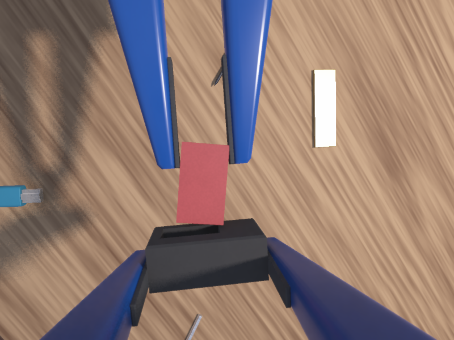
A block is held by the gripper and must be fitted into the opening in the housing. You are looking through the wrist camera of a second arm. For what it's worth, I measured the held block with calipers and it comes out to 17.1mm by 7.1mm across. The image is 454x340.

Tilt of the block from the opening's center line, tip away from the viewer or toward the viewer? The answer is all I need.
toward
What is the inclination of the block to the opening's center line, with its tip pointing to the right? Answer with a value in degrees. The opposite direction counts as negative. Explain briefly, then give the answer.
Tip at [199, 221]
20 mm back along its center line: [203, 168]
If it were straight, that would be at [195, 169]
The difference has a component of 8.0 px to the right
At about 2.72 px/mm, that's 8.0 / 2.72 = 2.9 mm
Its tail end leans asin(2.9 / 20) = 8° that way, so its tip points to the left
So: -8
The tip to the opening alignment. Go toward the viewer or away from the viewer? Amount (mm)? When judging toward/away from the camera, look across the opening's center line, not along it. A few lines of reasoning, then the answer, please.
Tip at [199, 221], opening at [190, 230]
Gap along the axis ≈ 2.6 mm
Pushed straight in, it lands at [200, 228]
Its miss has a component of 1.3 px away from the viewer
Scale that way ≈ 0.81 px/mm
Offset = 1.3 / 0.81 = 1.6 mm
So: 1.6 mm toward
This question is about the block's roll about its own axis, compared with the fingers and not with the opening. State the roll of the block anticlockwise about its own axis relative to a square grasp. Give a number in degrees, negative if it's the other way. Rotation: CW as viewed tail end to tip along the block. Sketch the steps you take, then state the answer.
Across its tip, its midline runs from [176, 220] to [222, 223]
Square in the fingers, that would run from [176, 220] to [222, 223]
So it's rolled about 0°
So: 0
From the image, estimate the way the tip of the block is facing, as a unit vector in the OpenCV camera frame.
[-0.08, 1.00, 0.05]
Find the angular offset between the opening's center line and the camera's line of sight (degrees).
73
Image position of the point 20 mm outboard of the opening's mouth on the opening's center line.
[186, 177]
